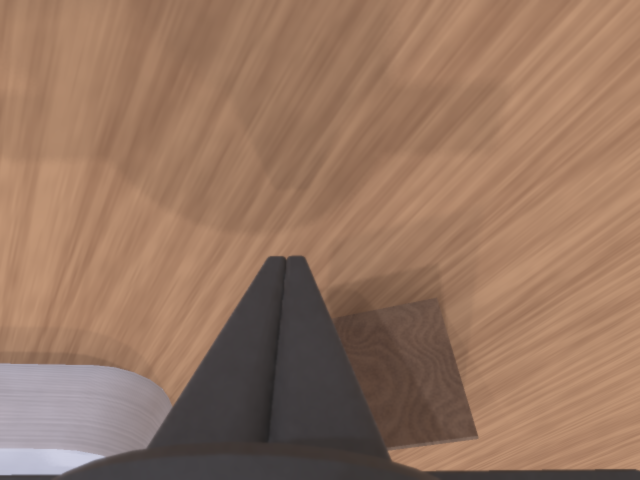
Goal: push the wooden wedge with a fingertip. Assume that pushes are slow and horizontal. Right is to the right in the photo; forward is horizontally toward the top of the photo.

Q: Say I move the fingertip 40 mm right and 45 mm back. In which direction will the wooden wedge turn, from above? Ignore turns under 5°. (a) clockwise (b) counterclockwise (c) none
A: a

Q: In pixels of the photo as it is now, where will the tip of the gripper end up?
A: (411, 359)

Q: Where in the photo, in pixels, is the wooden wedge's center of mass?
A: (401, 397)
